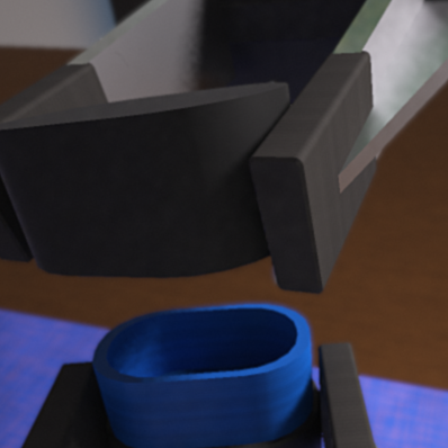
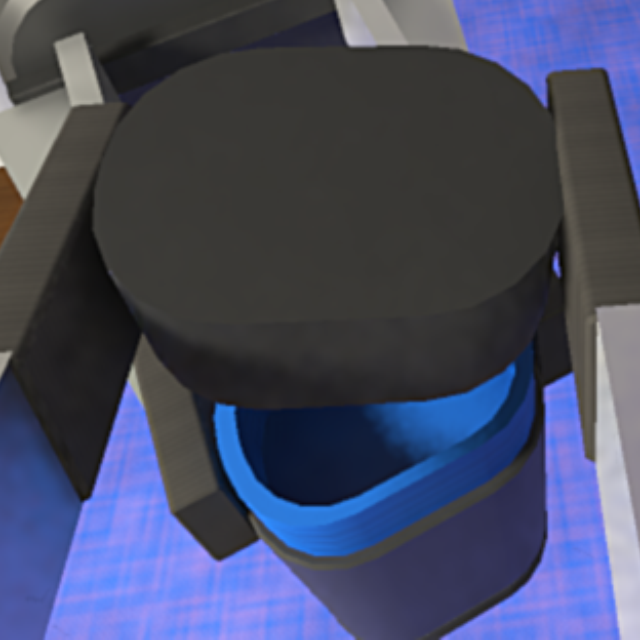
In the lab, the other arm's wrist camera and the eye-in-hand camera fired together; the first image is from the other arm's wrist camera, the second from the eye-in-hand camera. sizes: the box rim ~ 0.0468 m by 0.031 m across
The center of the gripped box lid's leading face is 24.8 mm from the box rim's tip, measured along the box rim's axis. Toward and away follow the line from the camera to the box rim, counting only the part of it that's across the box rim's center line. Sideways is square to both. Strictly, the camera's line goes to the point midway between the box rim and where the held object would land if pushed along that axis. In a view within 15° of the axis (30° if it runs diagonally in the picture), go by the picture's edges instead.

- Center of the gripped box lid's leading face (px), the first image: (172, 239)
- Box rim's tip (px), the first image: (204, 338)
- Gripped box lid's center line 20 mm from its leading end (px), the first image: (142, 128)
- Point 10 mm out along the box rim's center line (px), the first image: (197, 298)
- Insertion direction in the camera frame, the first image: [0.04, 0.87, 0.50]
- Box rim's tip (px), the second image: (376, 379)
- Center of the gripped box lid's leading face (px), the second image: (350, 268)
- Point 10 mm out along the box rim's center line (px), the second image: (366, 352)
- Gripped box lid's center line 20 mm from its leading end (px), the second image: (338, 186)
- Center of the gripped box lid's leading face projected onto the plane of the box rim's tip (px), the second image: (376, 344)
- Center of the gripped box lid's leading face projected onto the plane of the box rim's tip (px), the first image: (192, 350)
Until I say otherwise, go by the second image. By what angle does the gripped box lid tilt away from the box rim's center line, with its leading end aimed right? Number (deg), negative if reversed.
-5.0
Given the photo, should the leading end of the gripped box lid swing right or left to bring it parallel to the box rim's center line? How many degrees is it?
Right, 5.0°
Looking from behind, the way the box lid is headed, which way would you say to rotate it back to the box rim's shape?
Counterclockwise.
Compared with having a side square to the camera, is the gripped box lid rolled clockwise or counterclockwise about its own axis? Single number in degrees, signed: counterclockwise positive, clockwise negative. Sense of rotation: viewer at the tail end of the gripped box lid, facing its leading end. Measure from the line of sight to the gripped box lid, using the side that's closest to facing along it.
-9.4
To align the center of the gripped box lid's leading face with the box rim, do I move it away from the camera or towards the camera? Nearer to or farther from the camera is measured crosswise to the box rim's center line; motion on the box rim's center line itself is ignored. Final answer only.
Towards
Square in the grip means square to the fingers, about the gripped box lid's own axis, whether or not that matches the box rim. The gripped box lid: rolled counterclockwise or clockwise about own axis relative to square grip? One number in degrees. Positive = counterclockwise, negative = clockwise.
0.1
